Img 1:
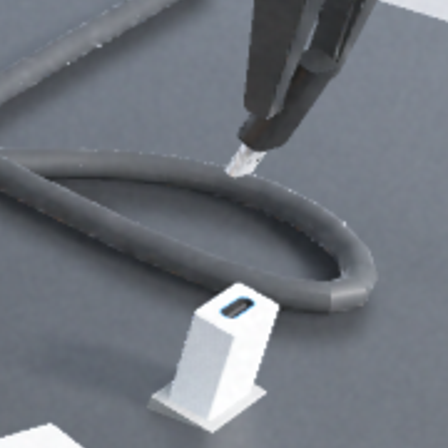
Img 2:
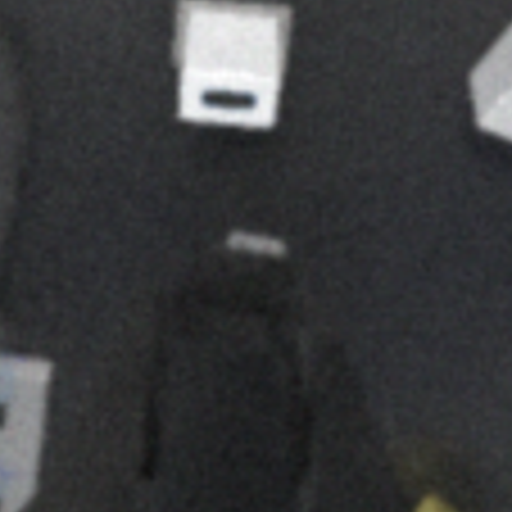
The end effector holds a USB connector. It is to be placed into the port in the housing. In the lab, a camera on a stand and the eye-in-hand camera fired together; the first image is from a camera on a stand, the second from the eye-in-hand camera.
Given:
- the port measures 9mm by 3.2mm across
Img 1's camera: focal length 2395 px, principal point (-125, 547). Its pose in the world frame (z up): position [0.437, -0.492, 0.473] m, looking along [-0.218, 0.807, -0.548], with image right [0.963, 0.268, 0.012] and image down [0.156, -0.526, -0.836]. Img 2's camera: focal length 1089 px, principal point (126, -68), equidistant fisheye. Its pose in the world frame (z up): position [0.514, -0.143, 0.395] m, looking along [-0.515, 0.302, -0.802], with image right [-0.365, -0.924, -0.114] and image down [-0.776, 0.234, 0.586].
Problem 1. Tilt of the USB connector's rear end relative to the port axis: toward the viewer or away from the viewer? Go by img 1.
Away
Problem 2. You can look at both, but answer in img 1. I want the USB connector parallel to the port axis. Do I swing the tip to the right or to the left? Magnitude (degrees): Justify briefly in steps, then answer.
Tip at (237, 171)
20 mm back along its center line: (302, 79)
If it were straight, that would be at (268, 70)
The difference has a component of 34.8 px to the right
At about 5.95 px/mm, that's 34.8 / 5.95 = 5.8 mm
Its rear end leans asin(5.8 / 20) = 17° that way, so its tip points to the left
Final answer: Right, 17°
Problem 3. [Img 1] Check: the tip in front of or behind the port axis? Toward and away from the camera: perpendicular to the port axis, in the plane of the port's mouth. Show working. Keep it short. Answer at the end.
Img 1: tip at (237, 171), port at (237, 307)
Img 2: tip at (257, 244), port at (228, 99)
Let g be the gap along the axis, d the offset away from img 1's camera, and s the offset to the right in img 1
s ≈ -7.2 mm
In img 1 it looks 22.5 mm out along the axis: 0.85 g + 0.53 d + 0.01 s = 22.5
In img 2 it looks 5.2 mm across the axis (right is positive): -0.94 d - 0.35 s = 5.2
Solving: g = 28.3 mm, d = -2.9 mm
Final answer: In front
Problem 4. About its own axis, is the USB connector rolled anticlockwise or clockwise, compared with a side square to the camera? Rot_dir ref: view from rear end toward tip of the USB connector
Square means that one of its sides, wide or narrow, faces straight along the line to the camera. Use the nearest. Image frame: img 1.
Clockwise
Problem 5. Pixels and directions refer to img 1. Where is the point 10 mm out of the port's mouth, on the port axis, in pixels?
(252, 262)
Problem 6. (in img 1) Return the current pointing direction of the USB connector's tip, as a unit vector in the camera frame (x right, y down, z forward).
[-0.46, 0.69, 0.56]
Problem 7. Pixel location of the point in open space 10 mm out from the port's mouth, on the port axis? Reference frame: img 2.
(226, 135)
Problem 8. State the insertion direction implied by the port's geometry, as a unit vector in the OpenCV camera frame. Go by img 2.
[0.11, -0.42, 0.90]
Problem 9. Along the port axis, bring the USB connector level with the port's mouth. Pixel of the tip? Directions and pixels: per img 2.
(259, 130)
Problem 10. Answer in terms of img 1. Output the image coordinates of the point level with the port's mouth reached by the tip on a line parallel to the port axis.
(196, 304)
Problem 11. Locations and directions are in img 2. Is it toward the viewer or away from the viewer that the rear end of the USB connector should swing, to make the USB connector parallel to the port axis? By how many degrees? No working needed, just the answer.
Away, 14°
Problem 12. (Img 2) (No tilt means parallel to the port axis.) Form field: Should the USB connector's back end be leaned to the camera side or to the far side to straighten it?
The back end should be leaned 14° to the far side.
